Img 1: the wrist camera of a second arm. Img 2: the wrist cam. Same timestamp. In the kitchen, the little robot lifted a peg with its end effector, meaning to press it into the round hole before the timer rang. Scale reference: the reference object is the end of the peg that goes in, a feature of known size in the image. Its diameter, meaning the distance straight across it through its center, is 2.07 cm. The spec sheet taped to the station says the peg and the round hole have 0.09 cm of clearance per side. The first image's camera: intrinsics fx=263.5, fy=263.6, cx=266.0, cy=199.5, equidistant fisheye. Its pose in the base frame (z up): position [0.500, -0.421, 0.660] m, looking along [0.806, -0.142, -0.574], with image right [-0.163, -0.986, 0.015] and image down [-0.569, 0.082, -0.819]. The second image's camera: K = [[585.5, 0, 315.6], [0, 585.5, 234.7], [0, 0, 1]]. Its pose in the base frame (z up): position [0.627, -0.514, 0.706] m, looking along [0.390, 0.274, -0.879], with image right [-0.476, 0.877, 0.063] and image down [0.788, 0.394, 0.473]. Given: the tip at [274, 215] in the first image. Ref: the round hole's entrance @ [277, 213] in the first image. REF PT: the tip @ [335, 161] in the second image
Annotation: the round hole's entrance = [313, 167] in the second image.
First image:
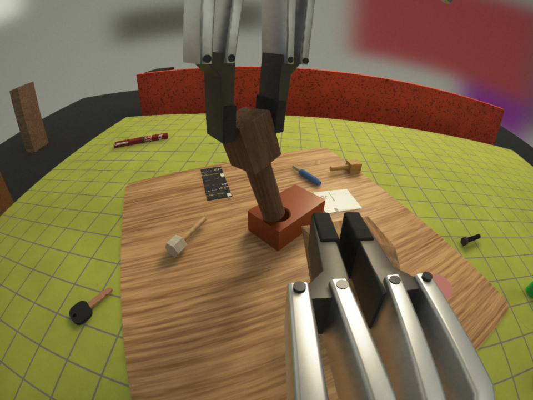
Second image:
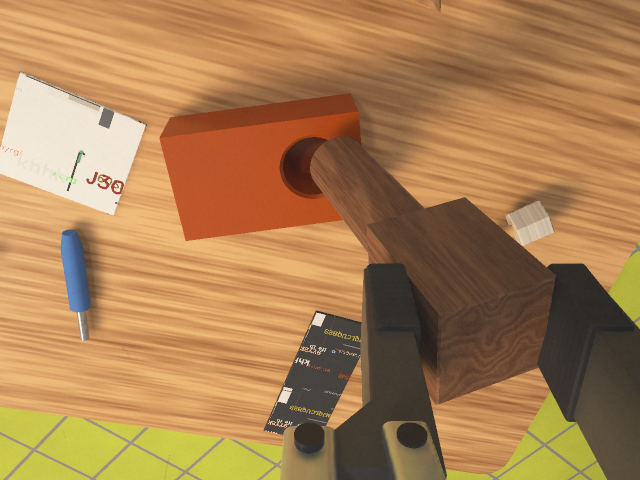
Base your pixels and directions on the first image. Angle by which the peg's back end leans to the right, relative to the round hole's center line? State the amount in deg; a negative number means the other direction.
-15

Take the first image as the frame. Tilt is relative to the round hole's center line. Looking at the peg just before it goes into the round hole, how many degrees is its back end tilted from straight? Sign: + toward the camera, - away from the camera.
+7°

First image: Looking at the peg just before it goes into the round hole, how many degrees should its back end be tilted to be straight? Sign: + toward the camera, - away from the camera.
-7°

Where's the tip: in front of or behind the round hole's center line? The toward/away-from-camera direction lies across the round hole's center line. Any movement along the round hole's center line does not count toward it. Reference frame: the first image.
in front
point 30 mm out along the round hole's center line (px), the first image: [279, 186]
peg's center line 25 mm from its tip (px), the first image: [267, 195]
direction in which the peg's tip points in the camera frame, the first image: [0.25, 0.73, 0.64]
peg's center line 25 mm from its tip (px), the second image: [363, 193]
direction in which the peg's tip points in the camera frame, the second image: [-0.33, -0.51, 0.79]
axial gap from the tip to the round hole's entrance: 3.8 mm
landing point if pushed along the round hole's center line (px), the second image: [334, 157]
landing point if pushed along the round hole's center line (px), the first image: [274, 218]

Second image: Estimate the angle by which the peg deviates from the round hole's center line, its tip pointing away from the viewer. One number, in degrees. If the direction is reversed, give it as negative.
-7
